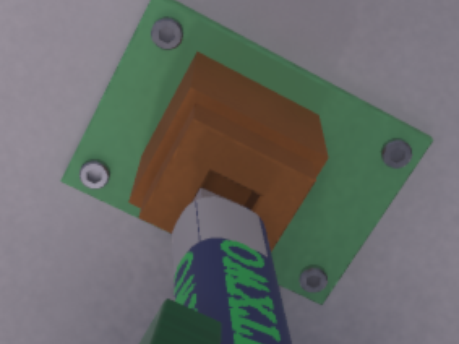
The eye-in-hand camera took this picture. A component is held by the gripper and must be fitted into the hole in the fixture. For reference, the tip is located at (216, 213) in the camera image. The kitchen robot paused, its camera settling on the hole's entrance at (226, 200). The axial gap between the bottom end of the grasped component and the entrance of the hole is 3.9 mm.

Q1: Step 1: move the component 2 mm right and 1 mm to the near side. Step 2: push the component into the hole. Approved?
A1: No. Tilt the component's tail end 6° left and 3° to the near side, pivoting on its tip. Then make that move, and slide it straight in.

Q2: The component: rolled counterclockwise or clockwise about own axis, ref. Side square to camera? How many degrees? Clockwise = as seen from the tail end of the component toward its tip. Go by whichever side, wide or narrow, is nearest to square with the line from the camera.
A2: Clockwise, 35°
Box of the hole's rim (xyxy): [192, 172, 260, 228]
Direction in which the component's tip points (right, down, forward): [-0.10, -0.46, 0.88]
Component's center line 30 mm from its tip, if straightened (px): (209, 312)
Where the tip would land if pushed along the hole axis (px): (216, 202)
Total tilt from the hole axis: 6°
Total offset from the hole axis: 2 mm
